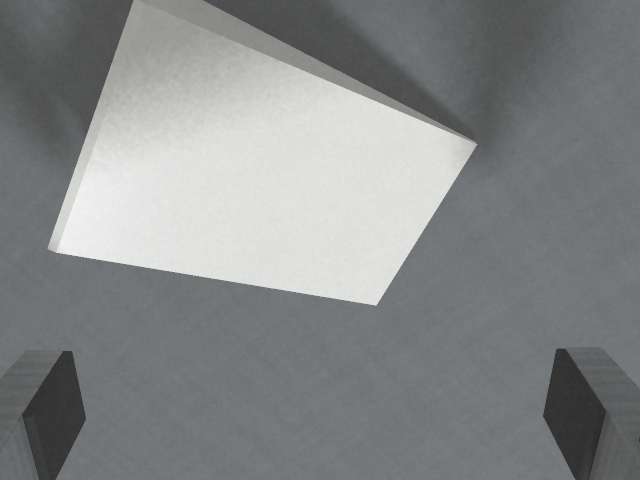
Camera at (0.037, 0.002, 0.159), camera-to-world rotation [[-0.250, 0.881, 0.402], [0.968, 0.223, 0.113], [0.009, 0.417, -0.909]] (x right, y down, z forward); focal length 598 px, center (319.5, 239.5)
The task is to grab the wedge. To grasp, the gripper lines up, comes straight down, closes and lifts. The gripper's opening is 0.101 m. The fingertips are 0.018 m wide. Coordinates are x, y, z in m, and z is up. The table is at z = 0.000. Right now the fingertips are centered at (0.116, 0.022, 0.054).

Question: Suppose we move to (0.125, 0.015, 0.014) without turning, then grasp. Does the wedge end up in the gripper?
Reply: No.
